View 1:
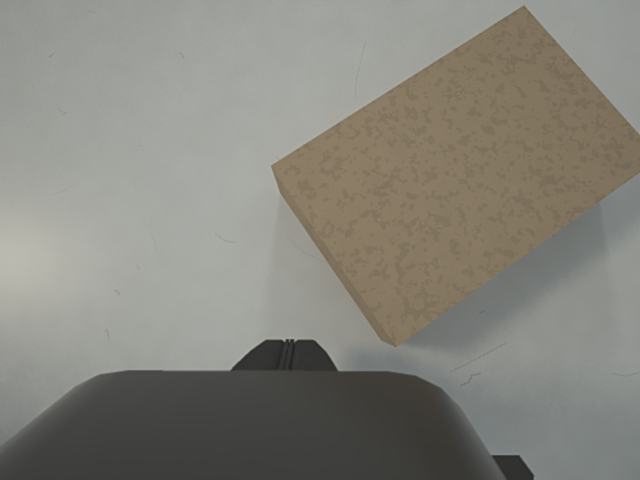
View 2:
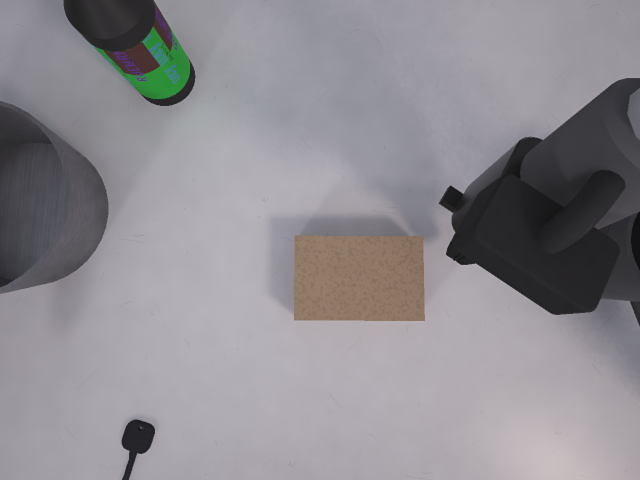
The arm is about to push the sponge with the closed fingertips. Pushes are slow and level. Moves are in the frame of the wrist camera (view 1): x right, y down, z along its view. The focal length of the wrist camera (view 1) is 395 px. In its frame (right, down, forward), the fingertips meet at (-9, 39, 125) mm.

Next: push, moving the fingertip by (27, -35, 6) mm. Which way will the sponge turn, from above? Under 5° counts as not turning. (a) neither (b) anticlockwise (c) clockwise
a

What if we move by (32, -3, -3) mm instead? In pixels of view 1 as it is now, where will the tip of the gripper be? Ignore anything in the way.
(393, 357)

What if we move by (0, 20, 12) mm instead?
(292, 407)

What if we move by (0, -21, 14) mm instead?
(293, 290)
